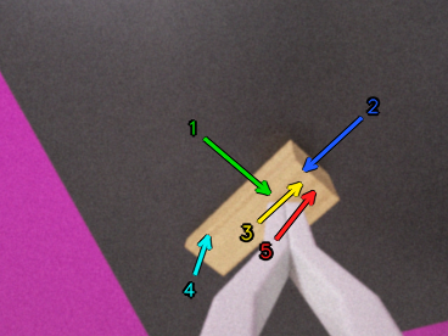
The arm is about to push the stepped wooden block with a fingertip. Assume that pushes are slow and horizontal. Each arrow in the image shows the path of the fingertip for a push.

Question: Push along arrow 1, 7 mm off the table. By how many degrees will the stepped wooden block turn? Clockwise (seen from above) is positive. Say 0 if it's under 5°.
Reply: 0
